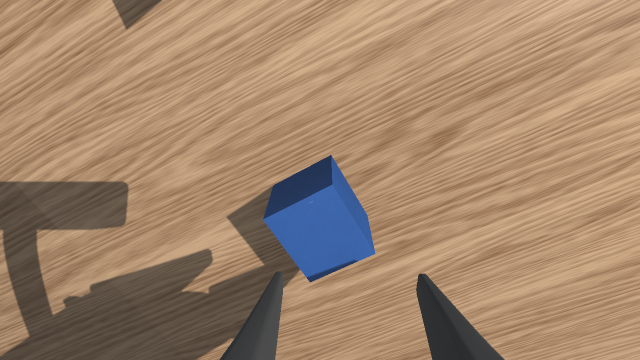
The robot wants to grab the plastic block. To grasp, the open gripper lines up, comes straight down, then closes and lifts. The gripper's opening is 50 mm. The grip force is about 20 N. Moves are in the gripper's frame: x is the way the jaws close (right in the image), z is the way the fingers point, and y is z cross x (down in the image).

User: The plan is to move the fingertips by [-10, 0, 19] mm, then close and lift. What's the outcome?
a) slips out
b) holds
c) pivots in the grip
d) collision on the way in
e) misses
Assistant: e

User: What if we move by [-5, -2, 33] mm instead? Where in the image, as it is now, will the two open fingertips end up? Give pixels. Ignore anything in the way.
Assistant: [280, 228] and [390, 229]

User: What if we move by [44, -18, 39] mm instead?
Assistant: [388, 190] and [501, 191]
